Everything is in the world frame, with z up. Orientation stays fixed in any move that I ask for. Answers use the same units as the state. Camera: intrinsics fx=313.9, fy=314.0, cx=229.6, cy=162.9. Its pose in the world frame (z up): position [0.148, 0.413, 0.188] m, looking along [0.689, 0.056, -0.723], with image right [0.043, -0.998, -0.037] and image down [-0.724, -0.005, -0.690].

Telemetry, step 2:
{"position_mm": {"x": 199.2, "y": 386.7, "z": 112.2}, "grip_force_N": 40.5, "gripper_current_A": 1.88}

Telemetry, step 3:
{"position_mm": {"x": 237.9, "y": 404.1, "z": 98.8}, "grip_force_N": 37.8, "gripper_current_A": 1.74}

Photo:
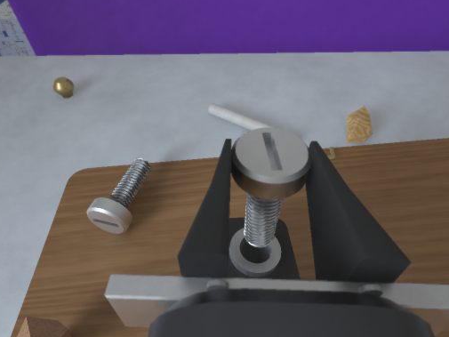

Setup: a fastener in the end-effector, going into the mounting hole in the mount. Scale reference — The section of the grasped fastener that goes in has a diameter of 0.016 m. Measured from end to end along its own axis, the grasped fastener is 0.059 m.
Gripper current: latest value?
1.74 A

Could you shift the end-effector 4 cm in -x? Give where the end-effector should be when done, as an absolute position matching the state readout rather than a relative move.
{"x": 197.9, "y": 404.1, "z": 98.8}

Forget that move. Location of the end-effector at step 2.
{"x": 199.2, "y": 386.7, "z": 112.2}
